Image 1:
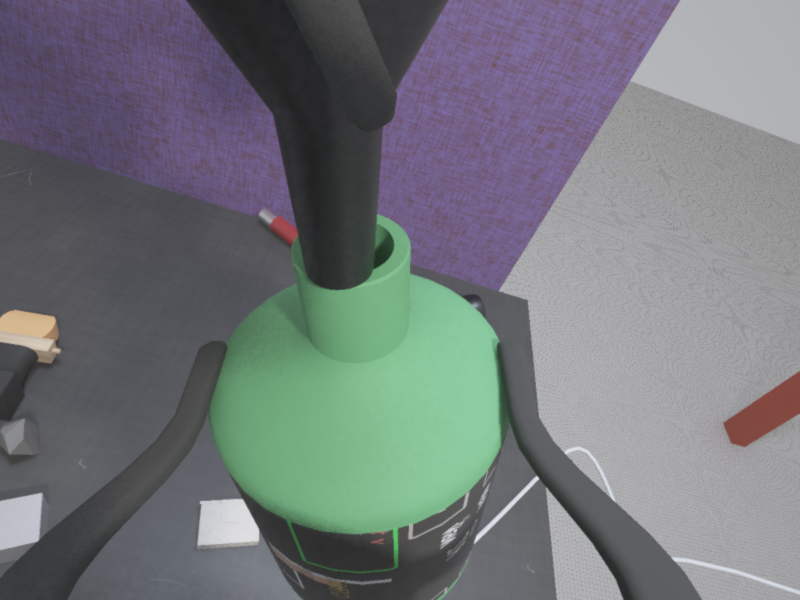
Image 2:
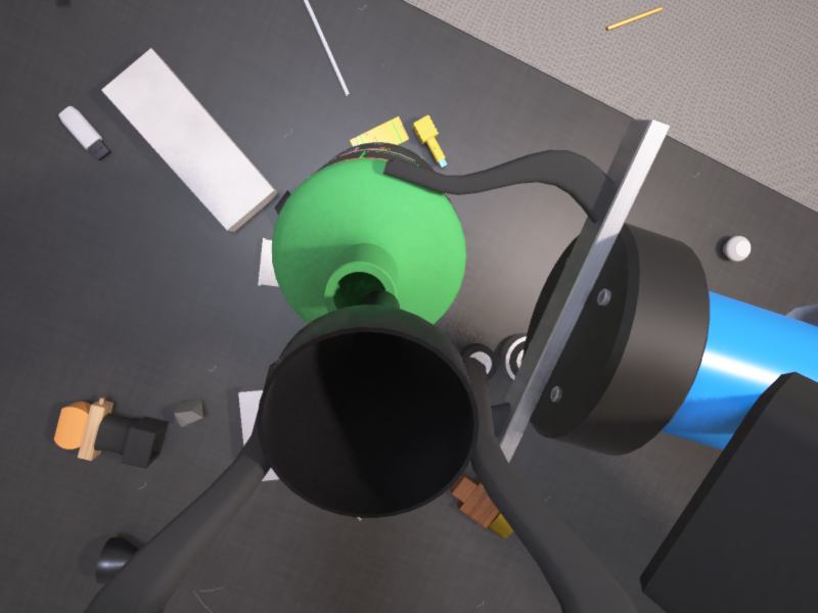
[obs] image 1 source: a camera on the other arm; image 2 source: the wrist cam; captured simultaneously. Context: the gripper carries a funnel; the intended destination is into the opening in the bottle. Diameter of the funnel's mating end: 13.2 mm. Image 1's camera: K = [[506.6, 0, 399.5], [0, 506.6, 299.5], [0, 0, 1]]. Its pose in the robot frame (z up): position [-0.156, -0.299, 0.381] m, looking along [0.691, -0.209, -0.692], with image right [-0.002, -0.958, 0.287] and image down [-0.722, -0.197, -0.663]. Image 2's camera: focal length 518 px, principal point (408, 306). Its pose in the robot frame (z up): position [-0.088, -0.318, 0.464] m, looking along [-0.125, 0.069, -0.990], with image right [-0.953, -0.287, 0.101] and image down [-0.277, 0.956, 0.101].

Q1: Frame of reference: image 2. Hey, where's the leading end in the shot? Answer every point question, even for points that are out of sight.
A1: (380, 308)
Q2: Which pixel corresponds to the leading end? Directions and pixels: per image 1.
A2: (339, 266)
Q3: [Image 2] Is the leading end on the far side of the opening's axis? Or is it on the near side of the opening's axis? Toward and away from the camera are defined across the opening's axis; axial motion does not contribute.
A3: Far side
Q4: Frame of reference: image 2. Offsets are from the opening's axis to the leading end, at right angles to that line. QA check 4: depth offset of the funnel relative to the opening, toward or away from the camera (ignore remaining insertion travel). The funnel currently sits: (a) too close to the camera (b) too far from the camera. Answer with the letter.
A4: b
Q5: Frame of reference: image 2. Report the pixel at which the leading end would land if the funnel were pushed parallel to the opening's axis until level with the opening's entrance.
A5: (380, 307)
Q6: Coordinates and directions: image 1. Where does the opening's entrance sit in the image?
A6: (350, 245)
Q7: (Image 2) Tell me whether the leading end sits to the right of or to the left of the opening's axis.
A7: Right
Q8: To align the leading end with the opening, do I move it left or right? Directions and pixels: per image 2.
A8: Left
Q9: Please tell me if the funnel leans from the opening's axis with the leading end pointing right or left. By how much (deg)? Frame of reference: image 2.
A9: 0°
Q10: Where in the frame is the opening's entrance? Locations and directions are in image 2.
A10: (360, 297)
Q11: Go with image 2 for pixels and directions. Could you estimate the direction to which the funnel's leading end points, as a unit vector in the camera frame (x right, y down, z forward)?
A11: [-0.02, -0.34, 0.94]
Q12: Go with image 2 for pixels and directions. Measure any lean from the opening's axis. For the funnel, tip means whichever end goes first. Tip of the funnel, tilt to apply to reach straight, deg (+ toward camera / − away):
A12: 2°
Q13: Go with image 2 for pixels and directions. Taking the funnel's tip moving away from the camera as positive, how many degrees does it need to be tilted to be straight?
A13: -2°
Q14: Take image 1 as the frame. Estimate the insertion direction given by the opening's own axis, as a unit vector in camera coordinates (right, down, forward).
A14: [0.00, 0.70, 0.72]
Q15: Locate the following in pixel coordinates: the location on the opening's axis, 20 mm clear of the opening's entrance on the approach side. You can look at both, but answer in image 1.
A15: (340, 130)
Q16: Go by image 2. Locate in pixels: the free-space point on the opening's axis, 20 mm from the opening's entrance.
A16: (353, 327)
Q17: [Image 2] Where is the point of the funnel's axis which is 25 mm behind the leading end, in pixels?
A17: (376, 347)
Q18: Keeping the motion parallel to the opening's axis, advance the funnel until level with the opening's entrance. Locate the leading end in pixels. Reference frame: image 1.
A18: (339, 269)
